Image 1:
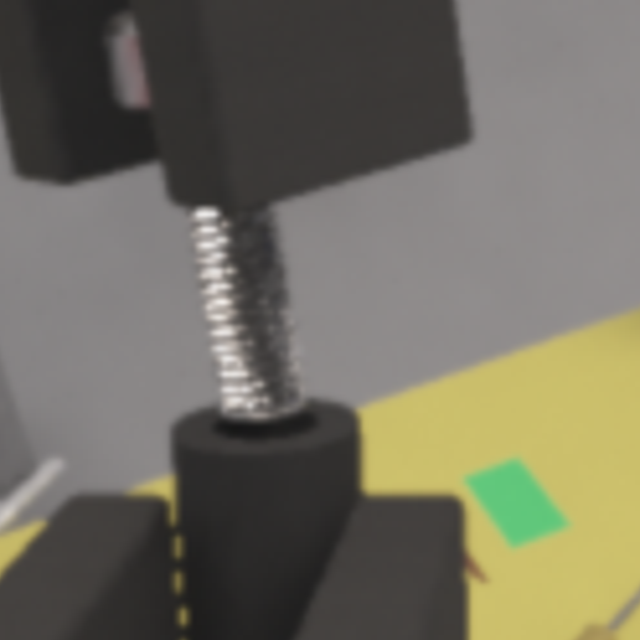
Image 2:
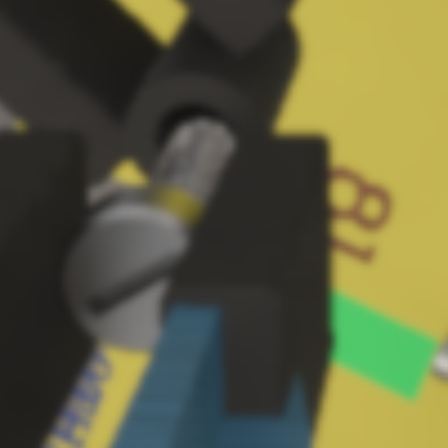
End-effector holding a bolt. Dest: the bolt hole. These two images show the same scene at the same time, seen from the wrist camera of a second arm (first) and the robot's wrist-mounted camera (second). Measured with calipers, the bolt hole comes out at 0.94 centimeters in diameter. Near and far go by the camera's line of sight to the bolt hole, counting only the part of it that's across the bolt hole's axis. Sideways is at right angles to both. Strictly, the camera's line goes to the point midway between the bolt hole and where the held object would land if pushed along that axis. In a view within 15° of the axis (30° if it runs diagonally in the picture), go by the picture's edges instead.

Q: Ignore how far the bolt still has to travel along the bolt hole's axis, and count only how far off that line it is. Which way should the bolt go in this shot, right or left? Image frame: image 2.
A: It should go left.
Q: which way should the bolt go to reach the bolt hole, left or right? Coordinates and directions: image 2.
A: left
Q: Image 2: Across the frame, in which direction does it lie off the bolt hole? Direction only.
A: right
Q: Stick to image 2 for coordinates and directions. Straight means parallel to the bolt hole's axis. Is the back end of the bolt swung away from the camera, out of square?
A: No
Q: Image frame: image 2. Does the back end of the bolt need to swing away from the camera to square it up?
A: Yes
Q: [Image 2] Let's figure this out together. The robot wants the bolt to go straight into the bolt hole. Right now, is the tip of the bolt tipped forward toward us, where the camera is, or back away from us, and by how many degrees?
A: Back away from us, 7 degrees.
